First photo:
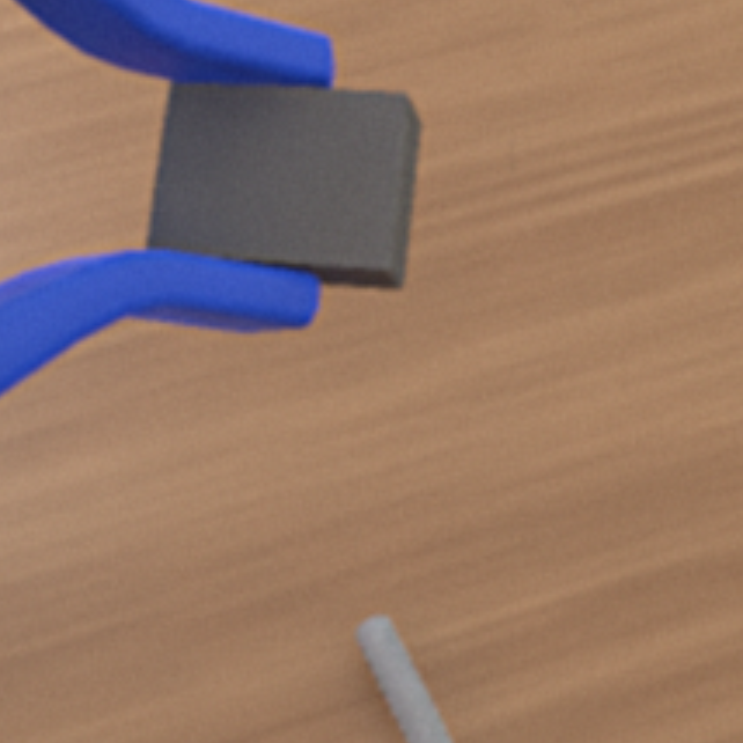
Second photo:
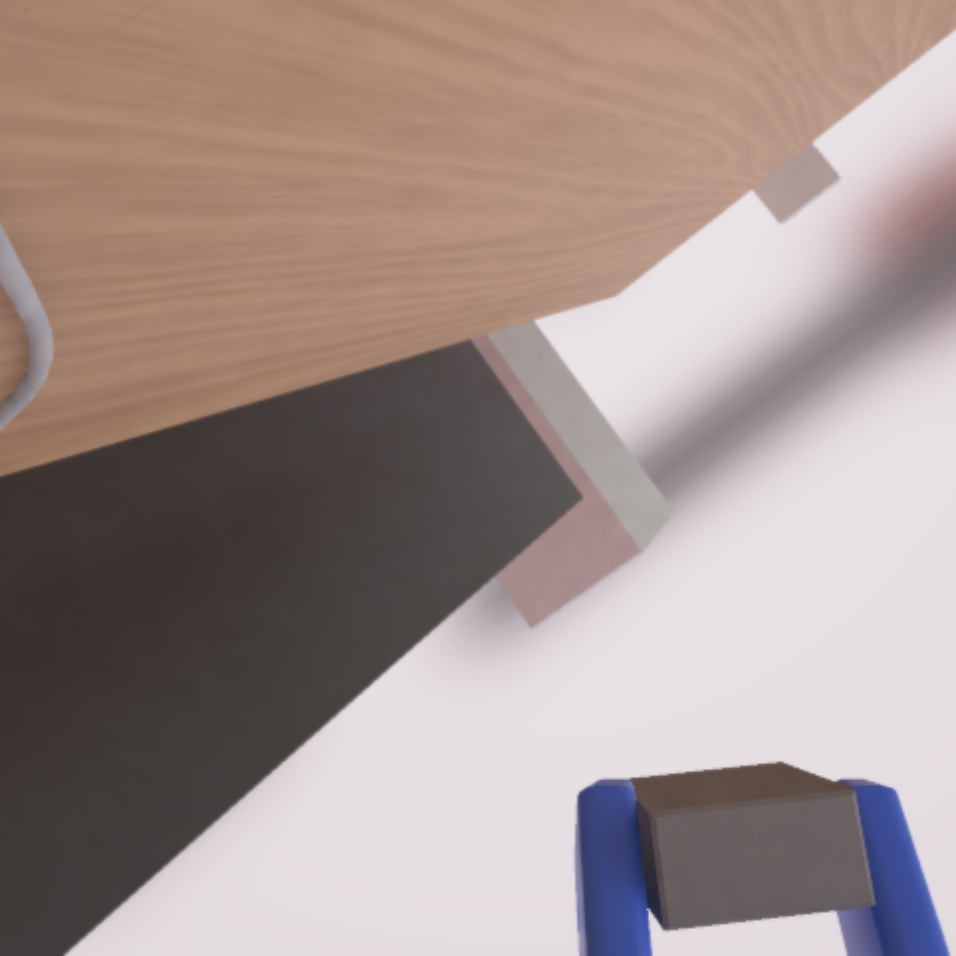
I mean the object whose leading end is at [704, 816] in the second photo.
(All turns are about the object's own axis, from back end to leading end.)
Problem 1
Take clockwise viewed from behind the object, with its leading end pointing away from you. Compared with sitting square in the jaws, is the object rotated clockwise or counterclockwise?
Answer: Counterclockwise
